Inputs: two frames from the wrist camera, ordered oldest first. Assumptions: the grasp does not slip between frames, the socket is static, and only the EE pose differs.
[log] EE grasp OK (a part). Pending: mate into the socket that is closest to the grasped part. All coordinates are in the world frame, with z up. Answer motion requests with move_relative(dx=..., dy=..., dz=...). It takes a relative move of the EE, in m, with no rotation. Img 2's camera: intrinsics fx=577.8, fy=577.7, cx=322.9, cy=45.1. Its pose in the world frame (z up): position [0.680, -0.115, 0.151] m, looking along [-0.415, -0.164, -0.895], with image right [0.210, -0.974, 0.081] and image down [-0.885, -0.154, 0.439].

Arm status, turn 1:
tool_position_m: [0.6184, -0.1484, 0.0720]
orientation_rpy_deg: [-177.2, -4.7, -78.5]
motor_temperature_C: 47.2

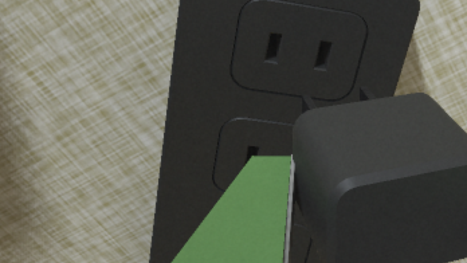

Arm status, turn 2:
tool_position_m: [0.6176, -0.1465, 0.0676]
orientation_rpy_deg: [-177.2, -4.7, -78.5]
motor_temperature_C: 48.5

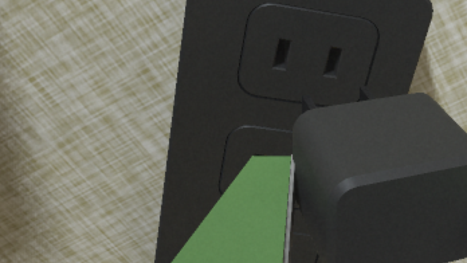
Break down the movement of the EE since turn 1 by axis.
[-0.0008, 0.0019, -0.0044]

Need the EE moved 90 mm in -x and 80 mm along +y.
move_relative(dx=-0.0900, dy=0.0800, dz=0.0000)
